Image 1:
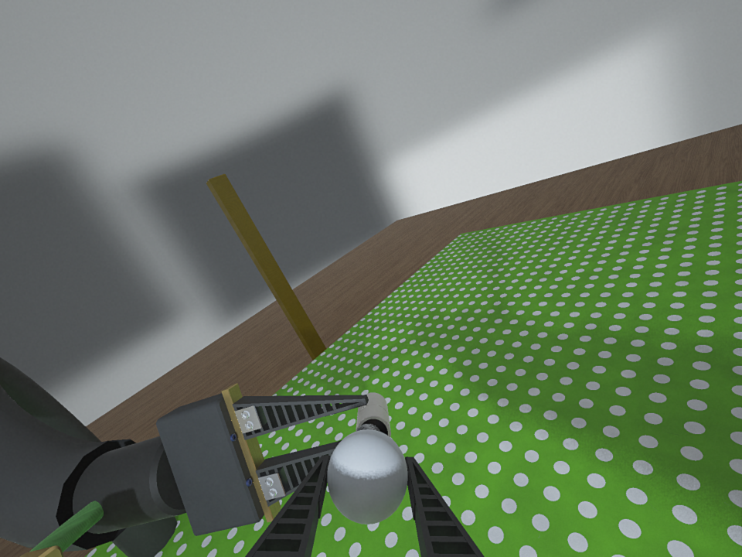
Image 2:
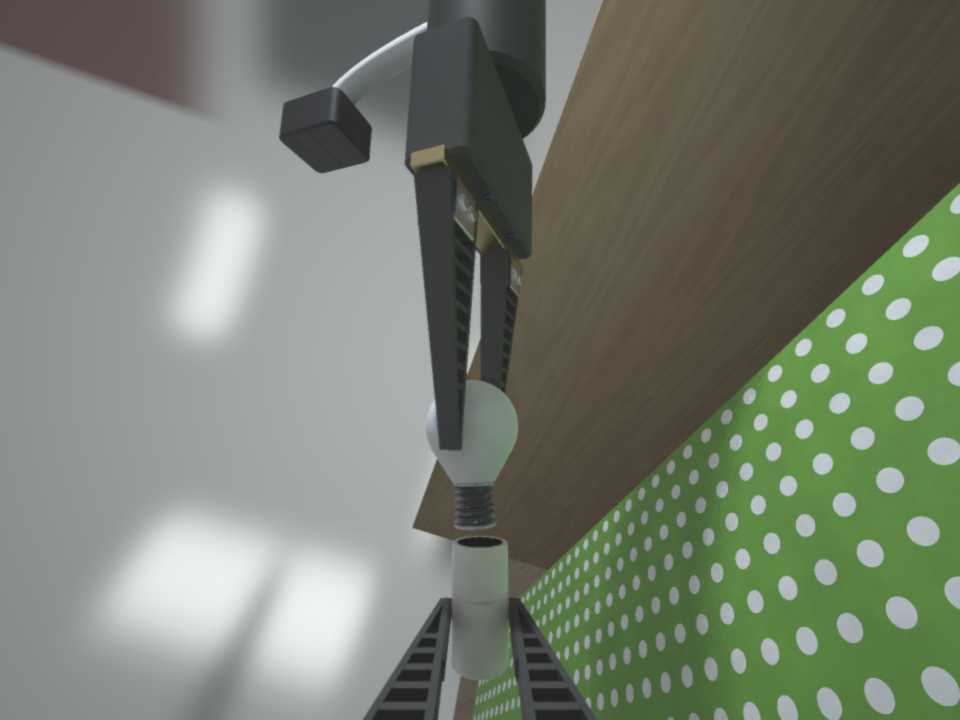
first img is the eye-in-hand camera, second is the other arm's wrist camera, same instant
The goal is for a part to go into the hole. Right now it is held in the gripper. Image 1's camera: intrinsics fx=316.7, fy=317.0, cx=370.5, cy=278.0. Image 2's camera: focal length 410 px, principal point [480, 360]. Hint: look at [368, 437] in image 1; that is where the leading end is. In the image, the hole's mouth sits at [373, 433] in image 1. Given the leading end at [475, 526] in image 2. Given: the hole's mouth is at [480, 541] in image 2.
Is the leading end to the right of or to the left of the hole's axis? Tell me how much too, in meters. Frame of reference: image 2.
Left, 0.0018 m
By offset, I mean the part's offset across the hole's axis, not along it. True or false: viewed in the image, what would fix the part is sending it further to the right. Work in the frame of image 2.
True
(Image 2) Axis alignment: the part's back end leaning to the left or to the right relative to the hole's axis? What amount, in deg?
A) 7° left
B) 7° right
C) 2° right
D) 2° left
D
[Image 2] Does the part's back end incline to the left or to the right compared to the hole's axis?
Left
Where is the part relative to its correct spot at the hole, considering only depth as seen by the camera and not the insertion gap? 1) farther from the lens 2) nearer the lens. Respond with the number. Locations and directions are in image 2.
2
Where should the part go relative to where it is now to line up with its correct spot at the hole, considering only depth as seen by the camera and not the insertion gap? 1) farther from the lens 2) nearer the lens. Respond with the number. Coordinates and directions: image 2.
1
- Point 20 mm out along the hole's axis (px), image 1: [373, 450]
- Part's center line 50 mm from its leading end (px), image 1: [367, 487]
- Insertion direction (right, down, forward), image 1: [0.00, 0.02, 1.00]
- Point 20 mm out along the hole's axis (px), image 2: [480, 489]
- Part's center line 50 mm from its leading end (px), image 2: [471, 399]
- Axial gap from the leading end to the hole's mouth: 0.0062 m
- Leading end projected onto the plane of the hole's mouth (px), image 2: [475, 543]
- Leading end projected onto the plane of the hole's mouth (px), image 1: [368, 432]
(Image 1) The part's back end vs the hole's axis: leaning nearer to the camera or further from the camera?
Nearer
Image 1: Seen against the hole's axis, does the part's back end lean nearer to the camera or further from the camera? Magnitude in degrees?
Nearer, 2°
